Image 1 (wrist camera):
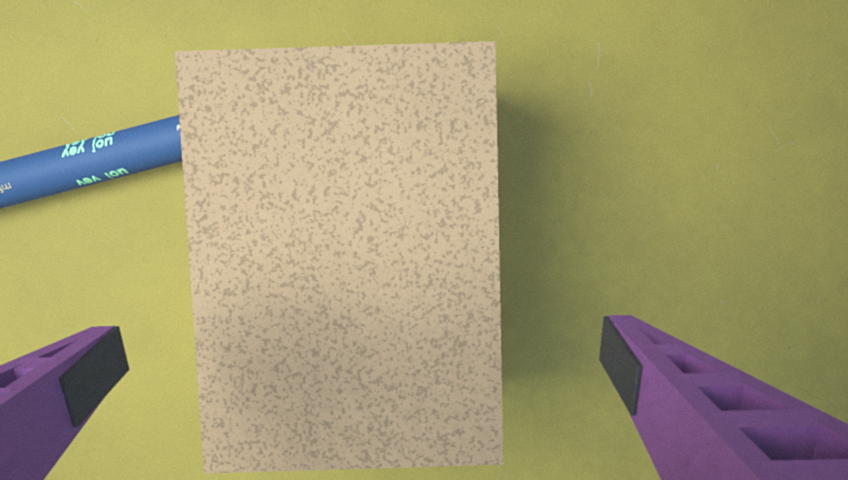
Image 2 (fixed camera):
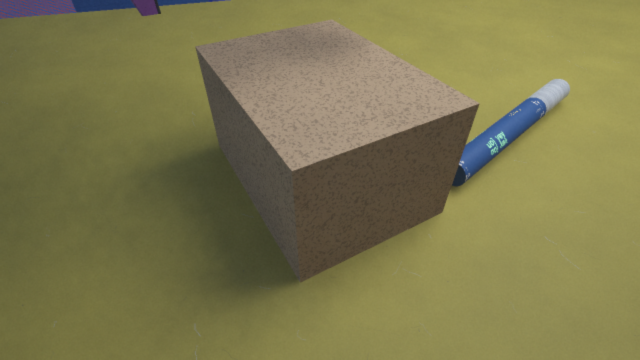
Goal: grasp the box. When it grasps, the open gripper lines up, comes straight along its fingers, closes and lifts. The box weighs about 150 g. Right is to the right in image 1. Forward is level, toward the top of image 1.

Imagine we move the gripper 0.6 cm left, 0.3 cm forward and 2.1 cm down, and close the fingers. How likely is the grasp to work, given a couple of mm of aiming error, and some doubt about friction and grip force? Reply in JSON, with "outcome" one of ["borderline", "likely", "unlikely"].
{"outcome": "unlikely"}

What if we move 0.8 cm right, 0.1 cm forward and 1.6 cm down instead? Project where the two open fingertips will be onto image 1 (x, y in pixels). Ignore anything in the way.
[195, 324] and [614, 316]

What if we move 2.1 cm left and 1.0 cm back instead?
[30, 394] and [502, 384]

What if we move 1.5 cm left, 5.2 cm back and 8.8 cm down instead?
[220, 415] and [483, 410]
